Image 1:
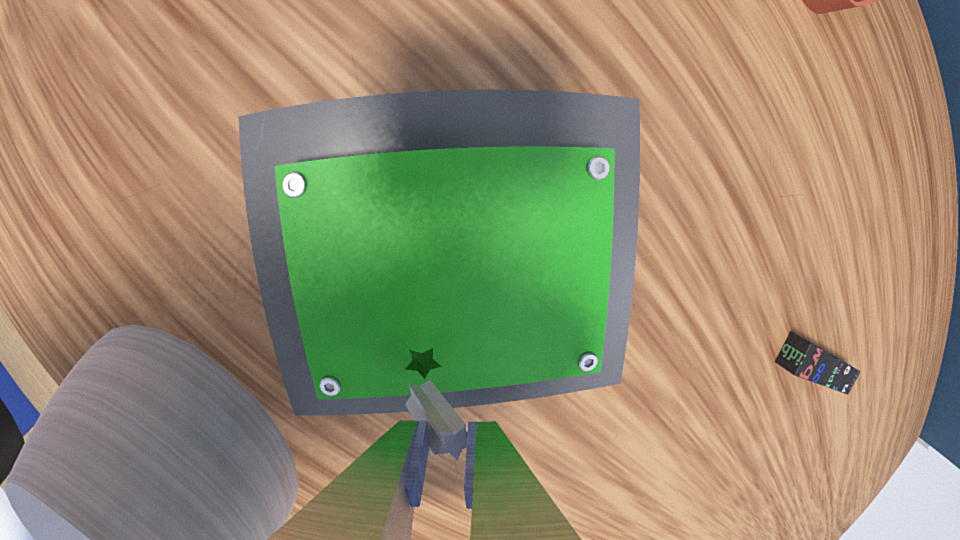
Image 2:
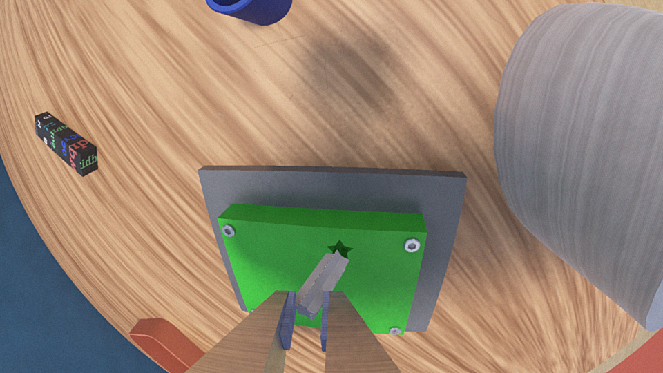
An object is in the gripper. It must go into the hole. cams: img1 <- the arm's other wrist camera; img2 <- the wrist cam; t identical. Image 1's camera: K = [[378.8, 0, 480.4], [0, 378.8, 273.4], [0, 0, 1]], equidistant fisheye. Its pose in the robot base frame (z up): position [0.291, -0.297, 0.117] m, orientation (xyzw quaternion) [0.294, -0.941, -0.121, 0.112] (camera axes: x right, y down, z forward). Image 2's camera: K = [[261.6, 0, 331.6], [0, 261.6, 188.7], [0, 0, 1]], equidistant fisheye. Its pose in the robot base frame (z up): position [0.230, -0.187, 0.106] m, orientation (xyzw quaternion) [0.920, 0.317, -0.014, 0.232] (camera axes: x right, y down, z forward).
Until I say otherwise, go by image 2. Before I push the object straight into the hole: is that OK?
No. Tilt the object's tail end 15° to the right and 10° nearer to the camera, pivoting on its tip. Move the object 4.2 mm further from the camera. Then slide it straight in.

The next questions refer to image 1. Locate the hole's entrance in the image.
(422, 362)

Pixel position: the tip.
(420, 394)

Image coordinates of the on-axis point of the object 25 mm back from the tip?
(454, 442)

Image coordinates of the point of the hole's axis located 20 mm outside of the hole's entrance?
(423, 403)

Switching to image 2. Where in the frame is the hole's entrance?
(339, 250)

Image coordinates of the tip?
(338, 258)

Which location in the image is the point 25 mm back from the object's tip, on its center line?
(303, 310)

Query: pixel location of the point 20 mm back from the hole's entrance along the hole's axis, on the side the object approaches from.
(331, 284)

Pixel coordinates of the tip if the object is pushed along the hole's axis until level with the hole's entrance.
(342, 242)

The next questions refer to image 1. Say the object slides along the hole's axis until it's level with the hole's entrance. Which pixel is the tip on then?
(420, 374)
